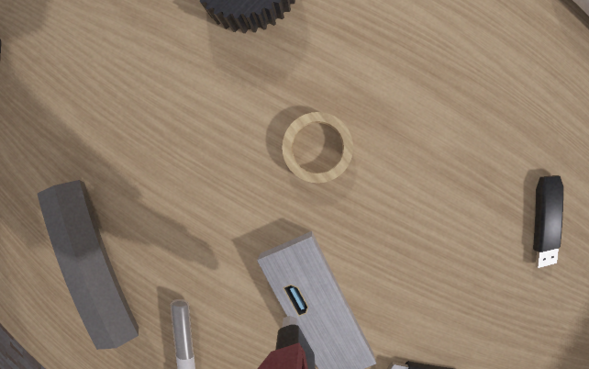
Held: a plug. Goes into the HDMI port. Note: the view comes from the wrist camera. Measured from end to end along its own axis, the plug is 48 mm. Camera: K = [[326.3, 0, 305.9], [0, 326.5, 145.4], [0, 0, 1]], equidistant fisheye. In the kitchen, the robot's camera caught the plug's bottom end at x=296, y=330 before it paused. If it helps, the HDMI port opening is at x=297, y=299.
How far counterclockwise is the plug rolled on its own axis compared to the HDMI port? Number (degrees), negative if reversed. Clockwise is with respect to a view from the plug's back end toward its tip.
-2
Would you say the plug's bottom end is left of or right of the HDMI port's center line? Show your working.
Tip at x=296, y=330, HDMI port at x=297, y=299
Gap along the axis ≈ 22.3 mm
Pushed straight in, it lands at x=299, y=305
Its miss has a component of 2.8 px right
Scale that way ≈ 2.34 px/mm
Offset = 2.8 / 2.34 = 1.2 mm
Answer: Right
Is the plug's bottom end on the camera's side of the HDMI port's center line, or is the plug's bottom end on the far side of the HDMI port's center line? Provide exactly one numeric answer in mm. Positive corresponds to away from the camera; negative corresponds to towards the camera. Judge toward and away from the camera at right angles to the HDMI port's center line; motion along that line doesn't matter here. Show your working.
Tip at x=296, y=330, HDMI port at x=297, y=299
Gap along the axis ≈ 22.3 mm
Pushed straight in, it lands at x=299, y=305
Its miss has a component of 5.0 px away from the camera
Scale that way ≈ 2.03 px/mm
Offset = 5.0 / 2.03 = 2.5 mm
Answer: 2.5
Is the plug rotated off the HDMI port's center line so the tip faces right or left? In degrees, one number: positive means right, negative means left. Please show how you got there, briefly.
Tip at x=296, y=330
10 mm back along its center line: x=296, y=345
If it were straight, that would be at x=295, y=343
The difference has a component of 1.0 px right
At about 2.95 px/mm, that's 1.0 / 2.95 = 0.3 mm
Its back end leans asin(0.3 / 10) = 2° that way, so its tip points left
Answer: -2
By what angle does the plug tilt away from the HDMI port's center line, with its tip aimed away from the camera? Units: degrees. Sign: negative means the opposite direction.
-3
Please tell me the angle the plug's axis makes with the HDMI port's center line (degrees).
3
